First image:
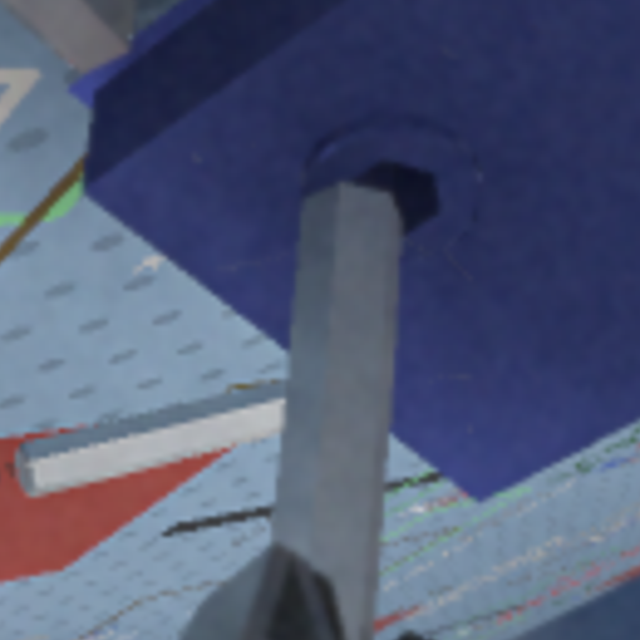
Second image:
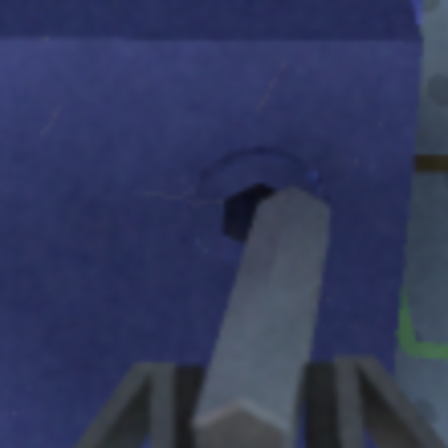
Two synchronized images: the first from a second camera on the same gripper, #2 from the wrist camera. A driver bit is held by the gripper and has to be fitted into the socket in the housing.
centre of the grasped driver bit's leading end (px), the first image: (352, 206)
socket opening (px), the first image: (392, 199)
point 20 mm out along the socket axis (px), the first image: (400, 406)
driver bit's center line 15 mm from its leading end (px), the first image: (339, 393)
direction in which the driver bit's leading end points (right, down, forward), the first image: [0.18, -0.86, 0.48]
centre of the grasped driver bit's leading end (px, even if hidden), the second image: (293, 221)
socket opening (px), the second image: (258, 217)
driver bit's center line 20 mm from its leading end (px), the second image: (274, 308)
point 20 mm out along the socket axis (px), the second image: (266, 346)
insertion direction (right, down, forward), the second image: [-0.03, -0.42, 0.91]
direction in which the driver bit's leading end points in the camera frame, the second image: [0.10, -0.21, 0.97]
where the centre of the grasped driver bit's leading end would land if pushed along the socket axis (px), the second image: (291, 206)
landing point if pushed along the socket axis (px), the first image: (351, 183)
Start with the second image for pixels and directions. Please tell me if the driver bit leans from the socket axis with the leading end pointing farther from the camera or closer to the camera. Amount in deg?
13.0° farther
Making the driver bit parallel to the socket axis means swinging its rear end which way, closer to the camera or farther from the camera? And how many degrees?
13.0° farther
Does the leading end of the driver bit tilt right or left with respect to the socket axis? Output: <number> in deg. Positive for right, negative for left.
6.7
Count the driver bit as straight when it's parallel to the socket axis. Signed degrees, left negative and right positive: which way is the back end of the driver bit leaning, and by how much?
-6.7°
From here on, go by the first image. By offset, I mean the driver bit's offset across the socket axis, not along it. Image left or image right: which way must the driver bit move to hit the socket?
Image right
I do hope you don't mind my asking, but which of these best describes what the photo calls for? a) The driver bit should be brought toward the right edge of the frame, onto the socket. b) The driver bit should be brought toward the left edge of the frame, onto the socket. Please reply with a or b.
a
